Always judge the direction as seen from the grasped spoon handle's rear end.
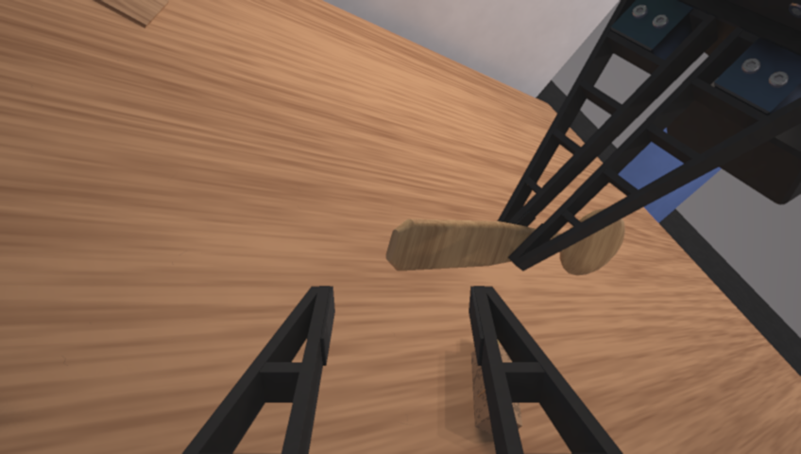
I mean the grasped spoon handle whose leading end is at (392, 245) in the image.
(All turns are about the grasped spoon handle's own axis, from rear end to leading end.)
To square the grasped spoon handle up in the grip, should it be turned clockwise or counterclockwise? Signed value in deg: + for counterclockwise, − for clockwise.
15
